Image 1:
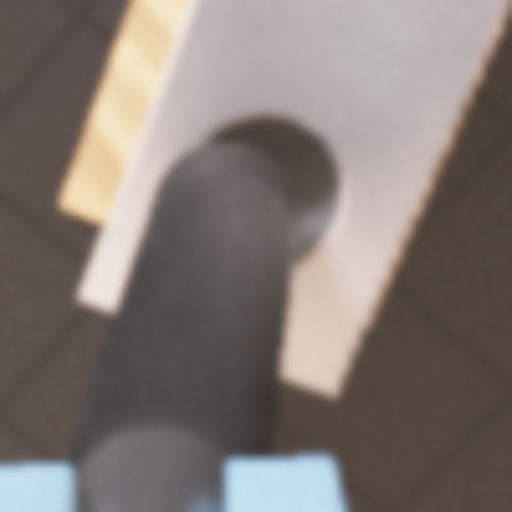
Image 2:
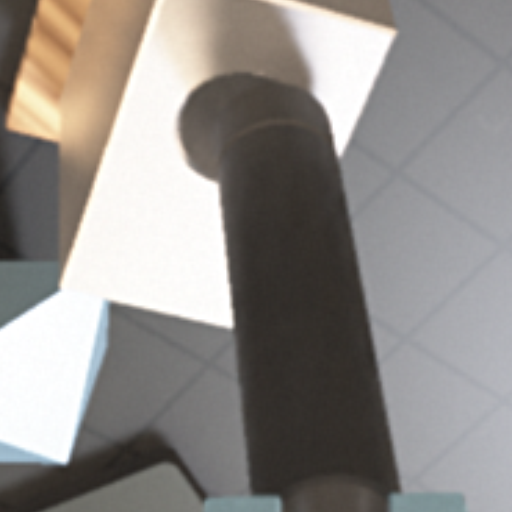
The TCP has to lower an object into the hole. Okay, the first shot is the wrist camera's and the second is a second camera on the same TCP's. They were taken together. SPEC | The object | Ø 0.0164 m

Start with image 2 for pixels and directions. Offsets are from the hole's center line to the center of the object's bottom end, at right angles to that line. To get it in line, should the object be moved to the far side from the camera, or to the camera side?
To the far side from the camera, 1.0 mm.

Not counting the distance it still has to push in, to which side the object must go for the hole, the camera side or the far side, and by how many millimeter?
To the far side, 1.0 mm.

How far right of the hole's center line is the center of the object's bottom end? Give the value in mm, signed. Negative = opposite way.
4.3

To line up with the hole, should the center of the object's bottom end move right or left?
left
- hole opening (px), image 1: [265, 193]
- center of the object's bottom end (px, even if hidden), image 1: [225, 213]
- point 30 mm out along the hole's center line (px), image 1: [250, 284]
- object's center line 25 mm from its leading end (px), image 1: [208, 290]
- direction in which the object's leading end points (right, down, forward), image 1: [0.10, -0.46, 0.88]
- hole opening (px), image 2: [239, 130]
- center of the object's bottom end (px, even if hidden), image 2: [272, 132]
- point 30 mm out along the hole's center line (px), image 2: [256, 264]
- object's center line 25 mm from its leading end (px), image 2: [288, 244]
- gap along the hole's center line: 3.2 mm
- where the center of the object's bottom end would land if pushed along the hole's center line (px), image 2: [270, 119]
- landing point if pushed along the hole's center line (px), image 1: [227, 204]
